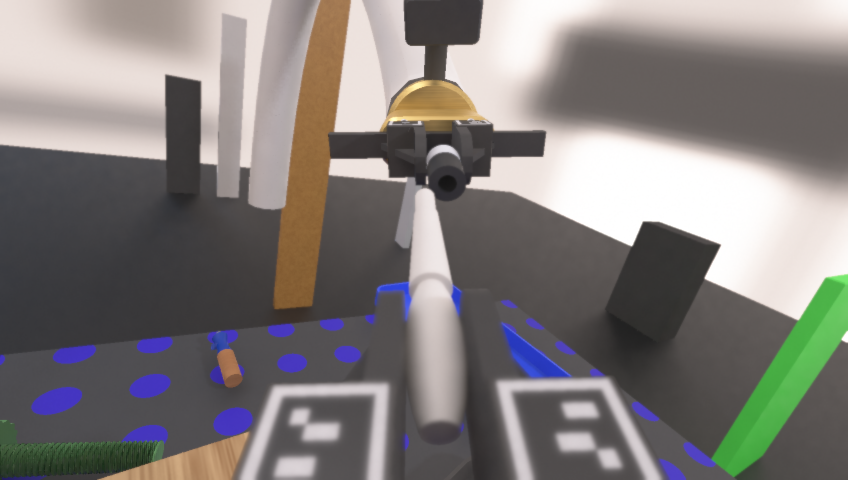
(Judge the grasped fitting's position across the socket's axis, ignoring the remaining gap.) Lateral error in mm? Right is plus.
-8.5 mm

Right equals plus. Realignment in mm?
8.5 mm
